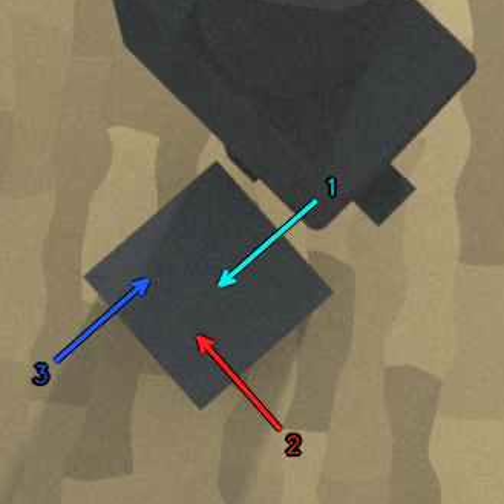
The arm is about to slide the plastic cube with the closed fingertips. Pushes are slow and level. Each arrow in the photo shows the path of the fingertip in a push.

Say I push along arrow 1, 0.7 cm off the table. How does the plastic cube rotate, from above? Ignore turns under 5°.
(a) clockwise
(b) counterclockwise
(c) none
c
